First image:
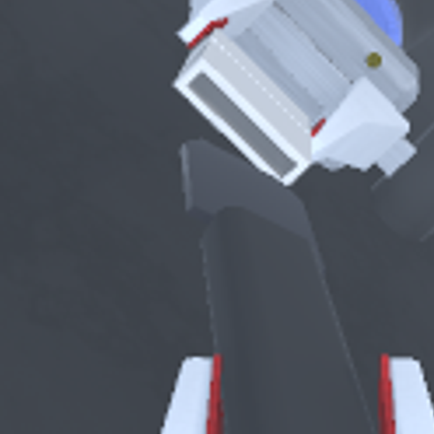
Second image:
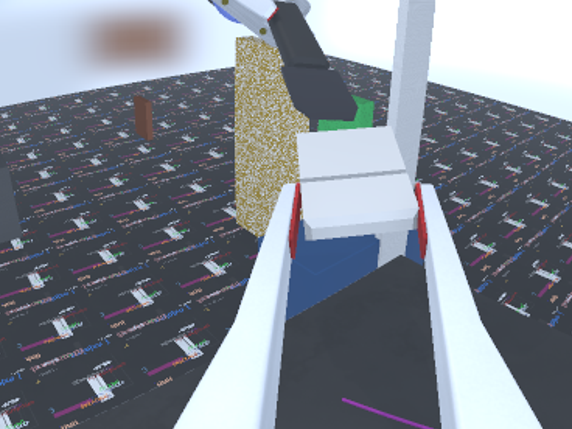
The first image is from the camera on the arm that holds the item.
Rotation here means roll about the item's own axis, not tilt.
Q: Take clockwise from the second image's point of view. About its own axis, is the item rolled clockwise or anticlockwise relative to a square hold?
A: Anticlockwise

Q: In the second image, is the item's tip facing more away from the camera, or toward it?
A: Toward

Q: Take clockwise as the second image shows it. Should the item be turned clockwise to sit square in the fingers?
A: Yes

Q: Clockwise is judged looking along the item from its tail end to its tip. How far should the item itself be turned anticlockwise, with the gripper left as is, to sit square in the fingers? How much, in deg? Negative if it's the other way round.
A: 31
